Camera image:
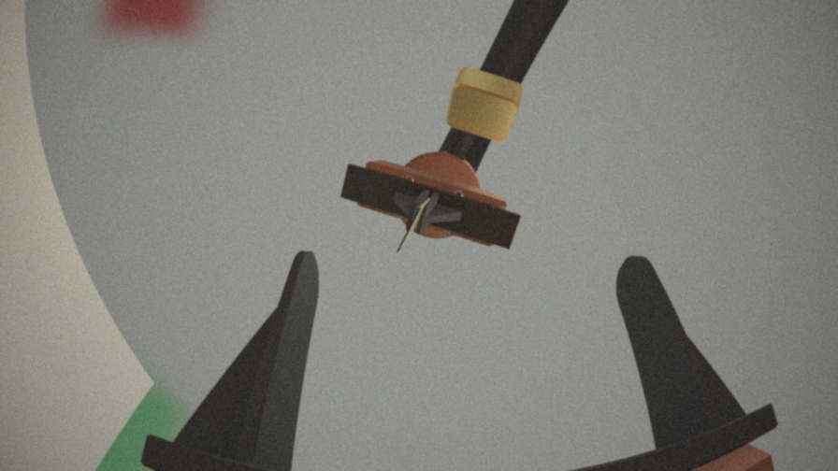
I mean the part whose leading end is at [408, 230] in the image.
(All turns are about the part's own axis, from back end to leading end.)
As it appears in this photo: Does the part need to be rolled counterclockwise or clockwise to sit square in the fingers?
counterclockwise
